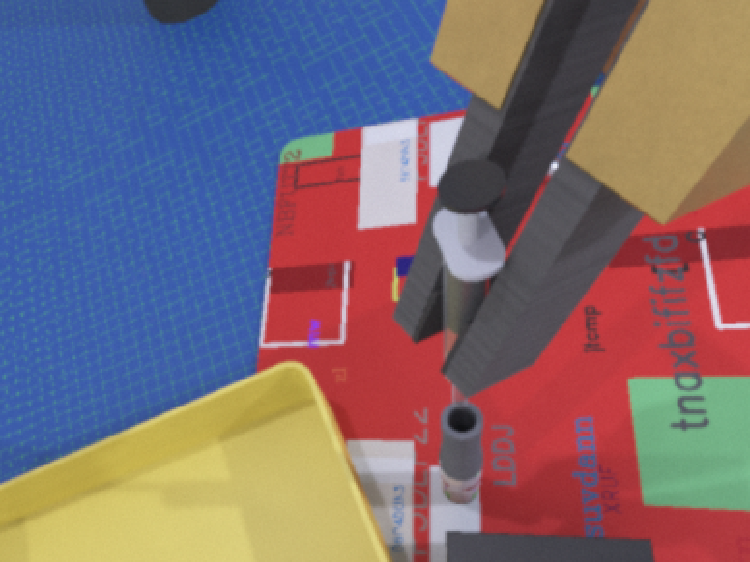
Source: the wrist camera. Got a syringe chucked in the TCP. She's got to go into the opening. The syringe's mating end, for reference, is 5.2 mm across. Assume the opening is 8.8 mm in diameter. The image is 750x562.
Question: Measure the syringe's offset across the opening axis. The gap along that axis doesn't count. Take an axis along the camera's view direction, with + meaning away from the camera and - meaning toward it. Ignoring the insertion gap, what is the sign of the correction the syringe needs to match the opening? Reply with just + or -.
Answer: -
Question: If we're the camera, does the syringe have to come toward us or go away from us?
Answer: toward us
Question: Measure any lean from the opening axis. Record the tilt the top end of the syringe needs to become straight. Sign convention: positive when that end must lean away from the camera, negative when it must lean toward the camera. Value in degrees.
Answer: -3°
